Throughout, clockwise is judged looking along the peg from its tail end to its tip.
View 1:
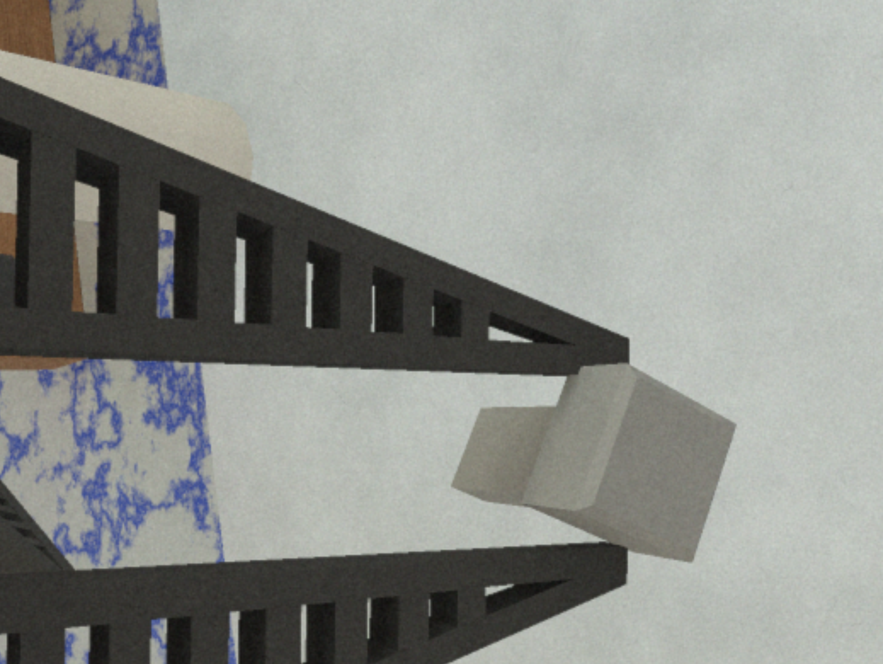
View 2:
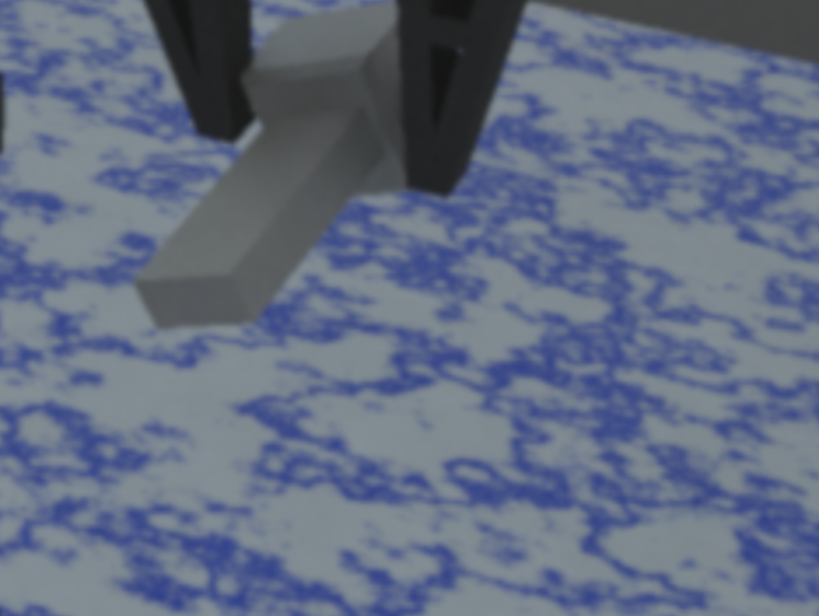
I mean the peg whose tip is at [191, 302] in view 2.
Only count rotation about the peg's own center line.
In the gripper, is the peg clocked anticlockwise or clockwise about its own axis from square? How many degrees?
clockwise, 22°
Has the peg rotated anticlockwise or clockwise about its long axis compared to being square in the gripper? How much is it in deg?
clockwise, 22°
